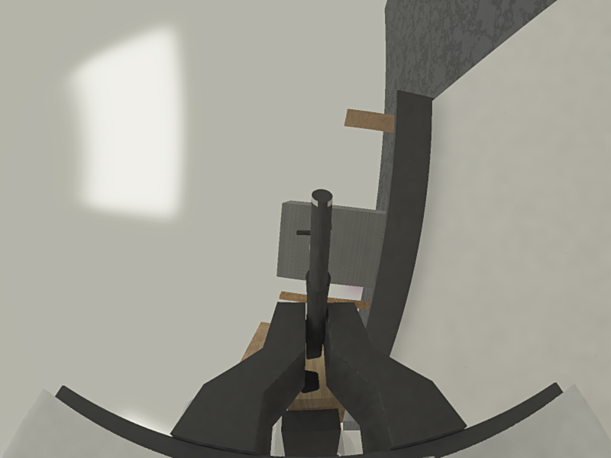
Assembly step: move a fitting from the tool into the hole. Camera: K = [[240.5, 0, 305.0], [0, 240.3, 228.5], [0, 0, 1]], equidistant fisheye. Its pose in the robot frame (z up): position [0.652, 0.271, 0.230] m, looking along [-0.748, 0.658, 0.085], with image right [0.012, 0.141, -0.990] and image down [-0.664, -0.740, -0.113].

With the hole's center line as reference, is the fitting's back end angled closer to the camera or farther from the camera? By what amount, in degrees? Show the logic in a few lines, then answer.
Leading end at [313, 349]
50 mm back along its center line: [320, 223]
If it were straight, that would be at [314, 217]
The difference has a component of 4.8 px closer to the camera
At about 0.73 px/mm, that's 4.8 / 0.73 = 6.6 mm
Its back end leans asin(6.6 / 50) = 8° that way, so its leading end points farther from the camera
=> 8° closer
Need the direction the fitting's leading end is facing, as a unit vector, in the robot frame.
[-0.89, -0.45, -0.06]
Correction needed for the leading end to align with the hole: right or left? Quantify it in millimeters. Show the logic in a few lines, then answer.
Leading end at [313, 349], hole at [309, 380]
Gap along the axis ≈ 11.7 mm
Pushed straight in, it lands at [313, 369]
Its miss has a component of 3.7 px right
Scale that way ≈ 2.56 px/mm
Offset = 3.7 / 2.56 = 1.4 mm
=> 1.4 mm left
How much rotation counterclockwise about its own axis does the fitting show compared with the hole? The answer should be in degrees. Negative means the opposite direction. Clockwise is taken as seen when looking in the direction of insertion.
-4
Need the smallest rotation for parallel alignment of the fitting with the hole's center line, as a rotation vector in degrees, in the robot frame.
[1, -2, 7]
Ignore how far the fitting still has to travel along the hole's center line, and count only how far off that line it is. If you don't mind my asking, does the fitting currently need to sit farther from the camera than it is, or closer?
closer
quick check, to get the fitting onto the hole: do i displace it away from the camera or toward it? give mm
toward the camera, 6.4 mm
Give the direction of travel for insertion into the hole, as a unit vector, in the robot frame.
[-0.82, -0.56, -0.10]
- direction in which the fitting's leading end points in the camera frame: [-0.02, 0.93, 0.37]
